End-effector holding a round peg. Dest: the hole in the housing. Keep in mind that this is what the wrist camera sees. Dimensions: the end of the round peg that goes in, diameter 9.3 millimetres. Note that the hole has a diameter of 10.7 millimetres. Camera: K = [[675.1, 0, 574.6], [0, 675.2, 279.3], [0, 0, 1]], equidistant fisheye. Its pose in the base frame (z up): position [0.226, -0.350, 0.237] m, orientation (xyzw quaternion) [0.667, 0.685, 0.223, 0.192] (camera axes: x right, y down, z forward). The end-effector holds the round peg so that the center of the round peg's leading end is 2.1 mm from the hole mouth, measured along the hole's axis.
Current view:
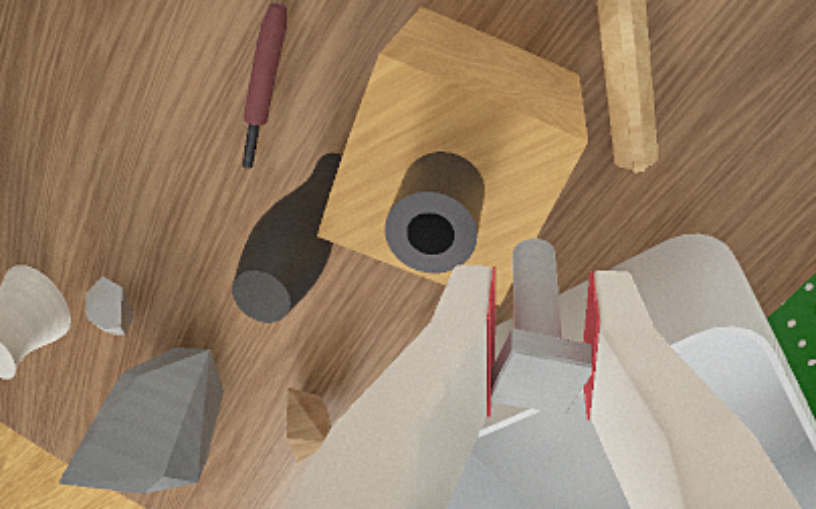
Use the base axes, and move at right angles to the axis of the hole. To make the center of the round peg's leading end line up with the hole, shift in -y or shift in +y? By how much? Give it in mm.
-y, 23 mm
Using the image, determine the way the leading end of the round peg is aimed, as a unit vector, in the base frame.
[-0.18, -0.05, -0.98]
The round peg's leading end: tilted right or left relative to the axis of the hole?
left
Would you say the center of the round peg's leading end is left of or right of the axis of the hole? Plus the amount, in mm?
right, 23 mm
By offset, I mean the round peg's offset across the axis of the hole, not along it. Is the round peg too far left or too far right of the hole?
right
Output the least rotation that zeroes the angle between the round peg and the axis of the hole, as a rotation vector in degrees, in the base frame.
[3, -10, 0]
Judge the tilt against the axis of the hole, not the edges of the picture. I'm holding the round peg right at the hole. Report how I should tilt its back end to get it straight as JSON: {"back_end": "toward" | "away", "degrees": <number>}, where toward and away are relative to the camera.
{"back_end": "toward", "degrees": 9.9}
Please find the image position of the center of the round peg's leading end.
(533, 254)
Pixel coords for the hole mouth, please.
(430, 234)
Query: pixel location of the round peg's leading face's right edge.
(554, 256)
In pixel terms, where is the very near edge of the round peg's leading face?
(537, 238)
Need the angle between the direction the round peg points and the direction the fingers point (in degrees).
15.8 degrees
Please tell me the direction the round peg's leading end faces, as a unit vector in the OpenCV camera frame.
[-0.08, -0.70, 0.71]
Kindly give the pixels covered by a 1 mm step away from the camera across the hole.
3.9
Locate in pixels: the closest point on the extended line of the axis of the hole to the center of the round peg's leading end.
(429, 239)
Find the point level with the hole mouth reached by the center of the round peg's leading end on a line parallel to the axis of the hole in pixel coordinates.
(533, 249)
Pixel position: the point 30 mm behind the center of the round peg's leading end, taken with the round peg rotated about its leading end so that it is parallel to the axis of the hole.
(531, 343)
